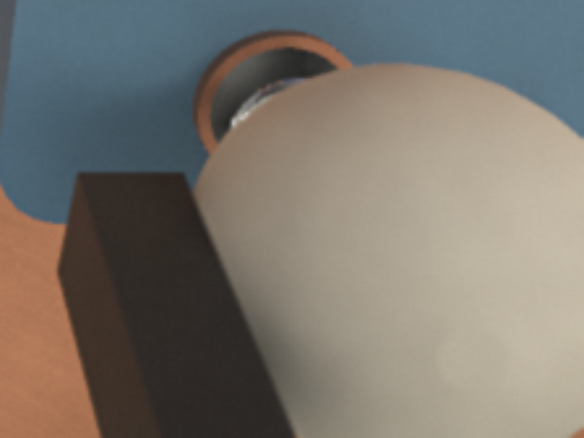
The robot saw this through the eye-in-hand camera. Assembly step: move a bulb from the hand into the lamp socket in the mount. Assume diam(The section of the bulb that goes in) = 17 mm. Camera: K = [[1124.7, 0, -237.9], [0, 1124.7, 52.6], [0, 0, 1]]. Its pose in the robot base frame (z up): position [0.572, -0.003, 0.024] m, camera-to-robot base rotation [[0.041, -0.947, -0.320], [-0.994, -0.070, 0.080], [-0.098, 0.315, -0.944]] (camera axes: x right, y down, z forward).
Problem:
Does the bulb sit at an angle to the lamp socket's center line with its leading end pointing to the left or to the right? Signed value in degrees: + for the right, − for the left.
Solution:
6

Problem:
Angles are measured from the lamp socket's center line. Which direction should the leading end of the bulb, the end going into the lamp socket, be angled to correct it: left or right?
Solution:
left

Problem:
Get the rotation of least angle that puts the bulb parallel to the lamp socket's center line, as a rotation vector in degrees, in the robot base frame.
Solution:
[7, -4, 0]

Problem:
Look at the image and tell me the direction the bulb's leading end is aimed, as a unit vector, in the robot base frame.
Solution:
[-0.08, -0.11, -0.99]

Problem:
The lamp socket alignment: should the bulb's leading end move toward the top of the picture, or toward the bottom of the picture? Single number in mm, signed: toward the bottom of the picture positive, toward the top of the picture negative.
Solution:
-0.7

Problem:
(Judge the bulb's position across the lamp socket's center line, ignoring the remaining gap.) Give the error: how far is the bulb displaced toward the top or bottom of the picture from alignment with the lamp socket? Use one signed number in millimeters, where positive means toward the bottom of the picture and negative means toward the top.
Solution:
+0.7 mm

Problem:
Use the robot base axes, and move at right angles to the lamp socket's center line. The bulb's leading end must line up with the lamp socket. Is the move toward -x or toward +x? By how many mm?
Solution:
+x, 0.8 mm

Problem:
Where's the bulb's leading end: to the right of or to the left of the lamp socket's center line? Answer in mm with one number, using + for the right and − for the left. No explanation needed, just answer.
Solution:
-0.5

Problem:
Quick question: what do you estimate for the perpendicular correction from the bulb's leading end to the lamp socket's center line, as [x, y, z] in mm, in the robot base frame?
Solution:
[0.8, -0.5, 0.0]

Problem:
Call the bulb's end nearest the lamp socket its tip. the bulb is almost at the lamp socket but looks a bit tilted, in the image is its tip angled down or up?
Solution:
its tip is angled down.

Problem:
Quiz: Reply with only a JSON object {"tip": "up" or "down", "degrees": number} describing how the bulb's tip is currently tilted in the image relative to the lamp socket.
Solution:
{"tip": "down", "degrees": 5}

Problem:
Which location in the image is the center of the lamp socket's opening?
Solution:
(280, 111)

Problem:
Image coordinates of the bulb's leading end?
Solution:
(295, 138)

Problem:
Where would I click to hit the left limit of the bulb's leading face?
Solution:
(232, 134)

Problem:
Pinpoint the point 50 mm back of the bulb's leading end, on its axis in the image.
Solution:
(437, 314)

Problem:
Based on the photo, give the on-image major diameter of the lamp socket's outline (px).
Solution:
143 px

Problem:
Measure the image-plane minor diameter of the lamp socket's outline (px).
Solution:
122 px

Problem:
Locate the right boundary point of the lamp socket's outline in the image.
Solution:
(350, 113)

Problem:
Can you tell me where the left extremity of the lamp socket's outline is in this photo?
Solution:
(210, 109)

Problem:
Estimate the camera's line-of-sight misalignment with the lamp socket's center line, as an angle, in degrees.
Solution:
28°

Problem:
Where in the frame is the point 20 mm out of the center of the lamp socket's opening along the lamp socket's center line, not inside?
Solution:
(337, 173)

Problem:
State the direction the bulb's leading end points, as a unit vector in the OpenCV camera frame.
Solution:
[0.21, -0.23, 0.95]

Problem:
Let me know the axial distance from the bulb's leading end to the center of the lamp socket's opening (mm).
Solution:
7.8 mm

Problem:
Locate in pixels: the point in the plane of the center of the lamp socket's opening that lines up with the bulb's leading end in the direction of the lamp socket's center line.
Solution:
(275, 116)
